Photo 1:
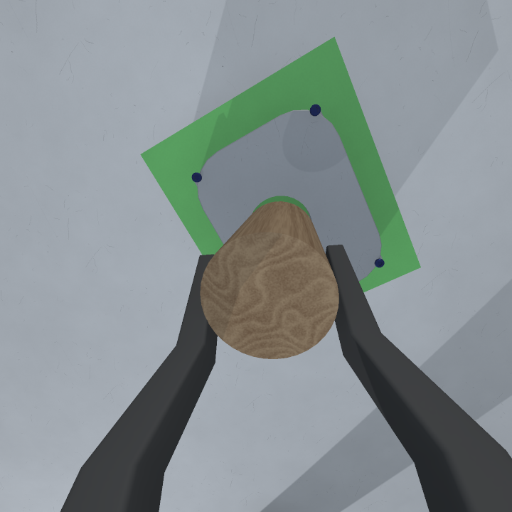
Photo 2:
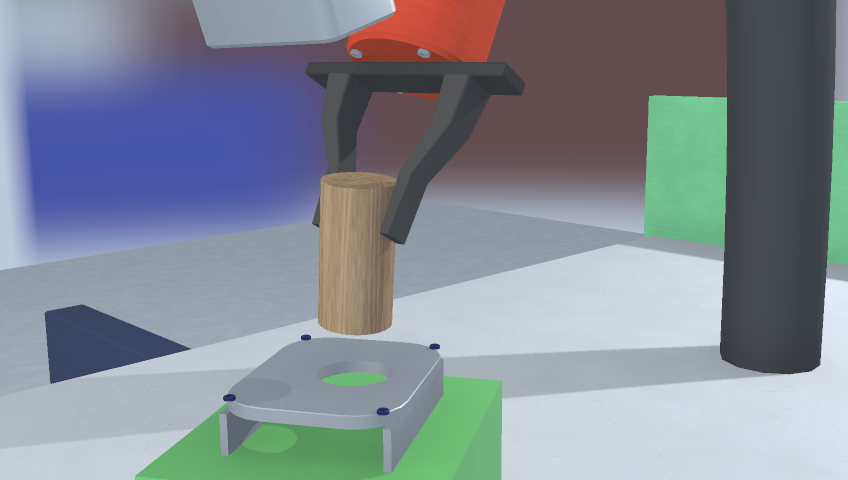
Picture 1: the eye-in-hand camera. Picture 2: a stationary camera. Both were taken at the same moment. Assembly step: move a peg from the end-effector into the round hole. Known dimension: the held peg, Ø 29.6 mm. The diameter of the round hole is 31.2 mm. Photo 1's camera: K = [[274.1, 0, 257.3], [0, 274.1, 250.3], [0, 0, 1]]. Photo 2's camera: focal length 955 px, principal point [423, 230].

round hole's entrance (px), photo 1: [280, 227]
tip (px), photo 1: [279, 237]
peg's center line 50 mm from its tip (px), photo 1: [270, 285]
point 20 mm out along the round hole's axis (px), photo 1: [283, 238]
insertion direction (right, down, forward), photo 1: [0.02, -0.31, 0.95]
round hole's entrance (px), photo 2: [354, 372]
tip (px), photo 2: [355, 321]
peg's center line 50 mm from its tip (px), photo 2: [358, 199]
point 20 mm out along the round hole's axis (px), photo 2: [353, 325]
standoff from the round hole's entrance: 22.1 mm
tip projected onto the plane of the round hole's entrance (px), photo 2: [356, 374]
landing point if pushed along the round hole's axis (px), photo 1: [276, 225]

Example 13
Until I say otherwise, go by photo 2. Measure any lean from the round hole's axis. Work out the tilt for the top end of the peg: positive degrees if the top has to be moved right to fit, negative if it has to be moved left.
-3°

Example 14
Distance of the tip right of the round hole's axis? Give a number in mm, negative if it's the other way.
+0.5

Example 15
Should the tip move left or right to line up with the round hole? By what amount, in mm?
left, 0.5 mm

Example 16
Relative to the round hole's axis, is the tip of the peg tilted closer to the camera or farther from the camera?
farther

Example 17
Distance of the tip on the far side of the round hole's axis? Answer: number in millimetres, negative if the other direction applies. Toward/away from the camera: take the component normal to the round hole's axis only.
-2.1

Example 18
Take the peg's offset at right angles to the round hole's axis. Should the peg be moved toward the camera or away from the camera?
away from the camera

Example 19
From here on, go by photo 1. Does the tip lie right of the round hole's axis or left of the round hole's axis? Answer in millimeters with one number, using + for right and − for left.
-1.9
